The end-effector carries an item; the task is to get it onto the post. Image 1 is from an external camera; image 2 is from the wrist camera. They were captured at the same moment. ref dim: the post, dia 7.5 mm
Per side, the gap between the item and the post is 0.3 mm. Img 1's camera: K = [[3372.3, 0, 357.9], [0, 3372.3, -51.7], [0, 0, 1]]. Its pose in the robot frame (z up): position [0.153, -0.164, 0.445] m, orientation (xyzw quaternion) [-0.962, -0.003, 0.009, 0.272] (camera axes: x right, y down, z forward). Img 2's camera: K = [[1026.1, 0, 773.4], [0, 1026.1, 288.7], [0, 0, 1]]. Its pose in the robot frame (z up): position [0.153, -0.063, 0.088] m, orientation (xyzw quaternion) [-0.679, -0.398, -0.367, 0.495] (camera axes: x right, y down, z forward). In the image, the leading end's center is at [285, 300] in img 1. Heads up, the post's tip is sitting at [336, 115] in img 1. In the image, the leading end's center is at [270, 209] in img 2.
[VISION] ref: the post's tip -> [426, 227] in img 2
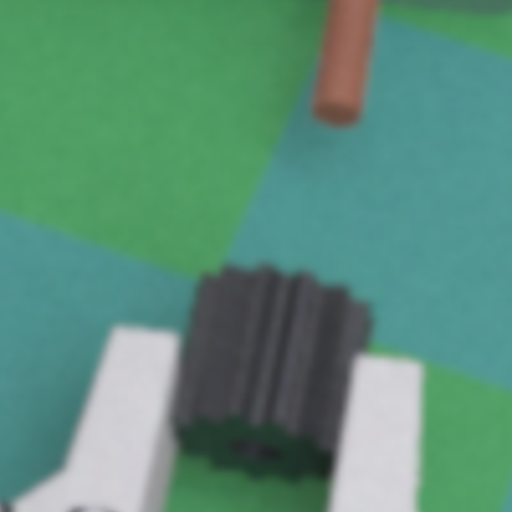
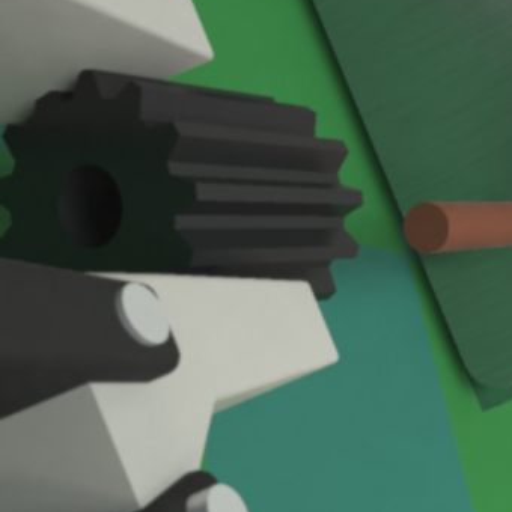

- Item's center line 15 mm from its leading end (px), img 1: [265, 398]
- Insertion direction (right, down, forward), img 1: [0.13, -0.85, 0.52]
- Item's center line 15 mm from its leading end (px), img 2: [159, 207]
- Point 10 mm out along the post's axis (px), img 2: [385, 229]
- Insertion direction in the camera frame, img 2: [0.23, -0.08, 0.97]
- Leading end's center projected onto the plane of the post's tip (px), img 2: [417, 208]
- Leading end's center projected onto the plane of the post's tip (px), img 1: [315, 112]

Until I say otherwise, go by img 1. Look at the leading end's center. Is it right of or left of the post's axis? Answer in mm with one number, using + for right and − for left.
-3.0

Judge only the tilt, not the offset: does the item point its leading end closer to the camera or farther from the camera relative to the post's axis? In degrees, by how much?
3° closer

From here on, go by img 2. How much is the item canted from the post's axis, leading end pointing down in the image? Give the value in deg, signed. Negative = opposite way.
1

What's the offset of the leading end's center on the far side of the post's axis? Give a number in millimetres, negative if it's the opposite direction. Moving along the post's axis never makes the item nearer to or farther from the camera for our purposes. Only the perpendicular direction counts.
1.2

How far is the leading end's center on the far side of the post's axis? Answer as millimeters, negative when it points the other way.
1.2

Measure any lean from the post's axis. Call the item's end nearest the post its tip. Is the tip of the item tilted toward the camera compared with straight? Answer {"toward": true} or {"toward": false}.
{"toward": true}

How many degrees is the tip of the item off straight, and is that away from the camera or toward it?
4°, toward the camera
